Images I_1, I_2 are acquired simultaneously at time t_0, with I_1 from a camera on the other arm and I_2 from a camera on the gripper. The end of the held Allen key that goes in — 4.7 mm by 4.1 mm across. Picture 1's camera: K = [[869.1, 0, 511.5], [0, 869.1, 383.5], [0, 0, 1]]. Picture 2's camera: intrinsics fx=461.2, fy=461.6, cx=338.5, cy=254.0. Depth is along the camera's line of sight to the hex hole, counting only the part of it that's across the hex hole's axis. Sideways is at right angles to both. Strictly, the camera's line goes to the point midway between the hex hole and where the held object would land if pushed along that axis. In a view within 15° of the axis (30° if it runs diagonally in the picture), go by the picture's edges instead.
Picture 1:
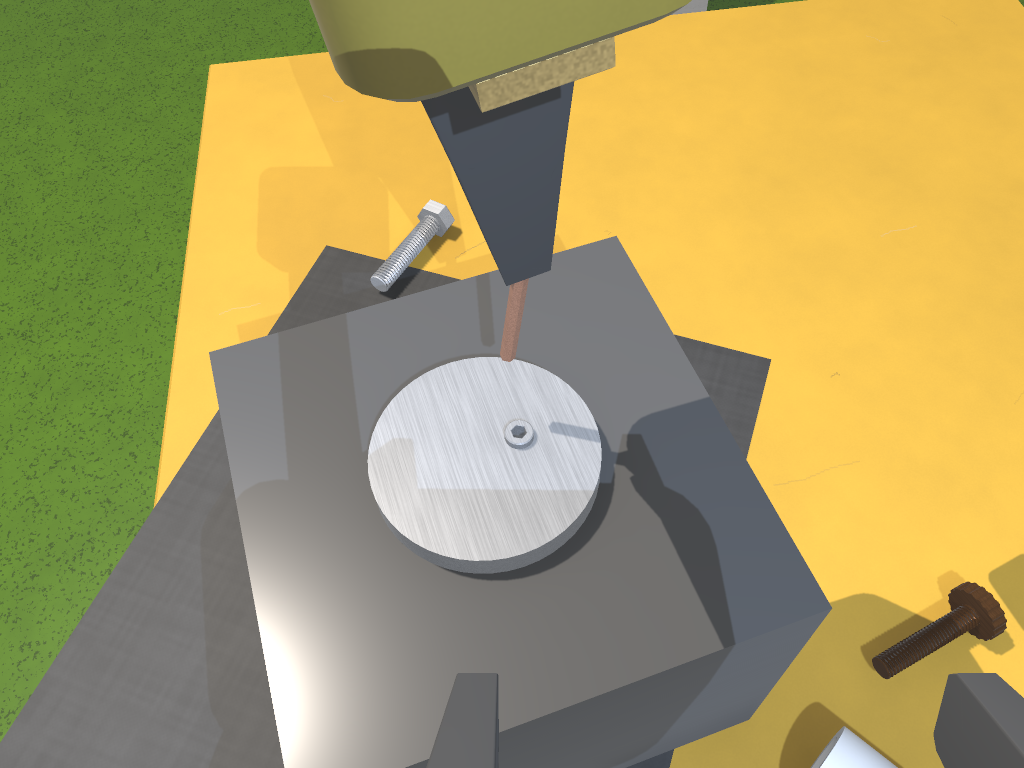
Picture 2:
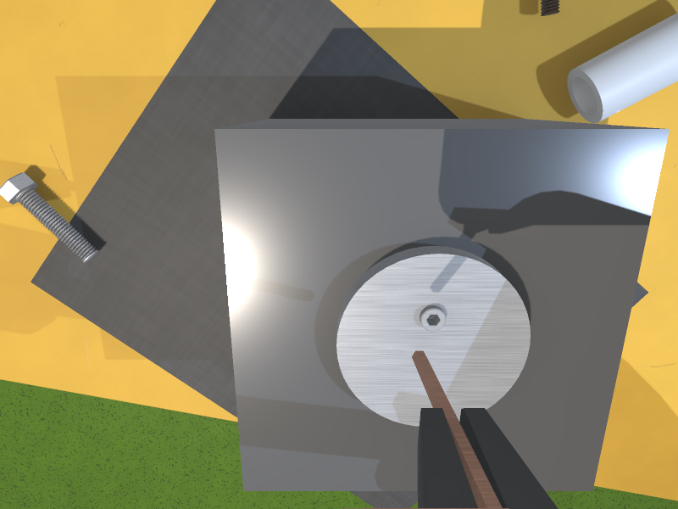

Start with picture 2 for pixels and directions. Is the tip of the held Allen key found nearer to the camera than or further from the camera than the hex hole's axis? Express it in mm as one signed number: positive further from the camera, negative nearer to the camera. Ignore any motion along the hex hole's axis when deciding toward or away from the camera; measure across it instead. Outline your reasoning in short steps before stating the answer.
Picture 2: leading end at (419, 356), hex hole at (433, 320)
Picture 1: leading end at (507, 356), hex hole at (519, 431)
Let g be the gap along the axis, d the offset away from picture 2's camera, and s the offset to the right in picture 2
s ≈ -8.8 mm
In picture 2 it looks 8.5 mm out along the axis: 0.47 g + 0.88 d + 0.05 s = 8.5
In picture 1 it looks 22.3 mm out along the axis: 0.52 g - 0.53 d - 0.67 s = 22.3
Solving: g = 27.1 mm, d = -4.3 mm
Final answer: -4.3

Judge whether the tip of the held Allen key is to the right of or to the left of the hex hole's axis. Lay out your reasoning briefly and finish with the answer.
Leading end at (419, 356), hex hole at (433, 320)
Gap along the axis ≈ 27.0 mm
Pushed straight in, it lands at (406, 318)
Its miss has a component of 24.2 px to the left
Scale that way ≈ 2.74 px/mm
Offset = 24.2 / 2.74 = 8.8 mm
Final answer: Left

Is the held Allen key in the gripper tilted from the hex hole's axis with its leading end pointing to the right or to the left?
Left

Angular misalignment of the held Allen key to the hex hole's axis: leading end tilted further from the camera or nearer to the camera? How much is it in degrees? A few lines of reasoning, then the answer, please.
Leading end at (419, 356)
50 mm back along its center line: (461, 449)
If it were straight, that would be at (458, 481)
The difference has a component of 27.5 px nearer to the camera
At about 3.93 px/mm, that's 27.5 / 3.93 = 7.0 mm
Its rear end leans asin(7.0 / 50) = 8° that way, so its leading end points further from the camera
Final answer: Further, 8°

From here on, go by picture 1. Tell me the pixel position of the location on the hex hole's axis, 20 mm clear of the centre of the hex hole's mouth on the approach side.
(516, 396)

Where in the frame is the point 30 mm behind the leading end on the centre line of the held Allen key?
(518, 286)

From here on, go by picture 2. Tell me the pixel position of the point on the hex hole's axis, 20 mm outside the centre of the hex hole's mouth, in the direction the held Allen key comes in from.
(445, 347)

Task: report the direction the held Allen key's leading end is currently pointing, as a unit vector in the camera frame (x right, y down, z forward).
[0.00, -0.16, 0.99]

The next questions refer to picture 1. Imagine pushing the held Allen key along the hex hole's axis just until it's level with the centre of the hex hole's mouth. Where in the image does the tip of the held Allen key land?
(511, 406)
